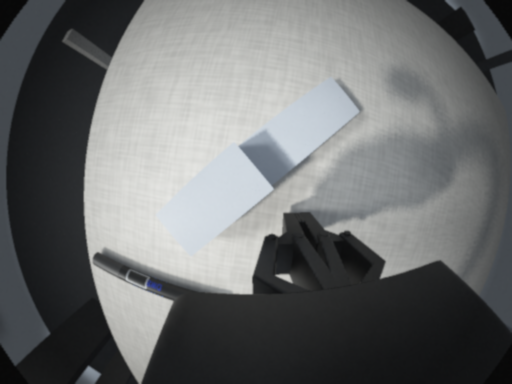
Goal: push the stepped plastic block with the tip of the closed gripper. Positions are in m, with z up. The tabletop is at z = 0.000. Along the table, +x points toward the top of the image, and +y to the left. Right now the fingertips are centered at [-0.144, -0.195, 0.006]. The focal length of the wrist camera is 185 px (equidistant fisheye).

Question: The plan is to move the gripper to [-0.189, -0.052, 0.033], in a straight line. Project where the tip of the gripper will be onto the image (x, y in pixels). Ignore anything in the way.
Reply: [122, 279]

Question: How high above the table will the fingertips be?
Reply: 0.033 m

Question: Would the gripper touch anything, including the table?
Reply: Yes

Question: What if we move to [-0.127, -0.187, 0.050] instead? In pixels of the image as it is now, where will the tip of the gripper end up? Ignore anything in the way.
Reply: [300, 219]
